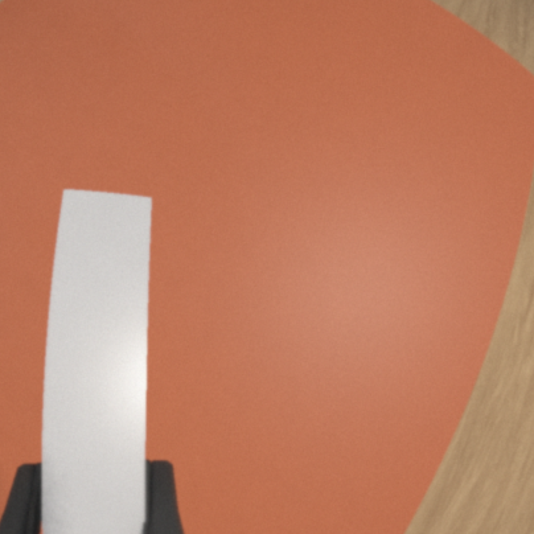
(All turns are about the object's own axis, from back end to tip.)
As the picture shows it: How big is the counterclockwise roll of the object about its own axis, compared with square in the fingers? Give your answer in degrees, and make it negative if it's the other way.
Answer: -16
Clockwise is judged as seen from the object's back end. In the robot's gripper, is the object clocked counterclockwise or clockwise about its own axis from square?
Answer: Clockwise
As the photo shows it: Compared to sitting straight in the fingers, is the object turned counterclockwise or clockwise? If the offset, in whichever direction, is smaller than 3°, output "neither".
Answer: Clockwise
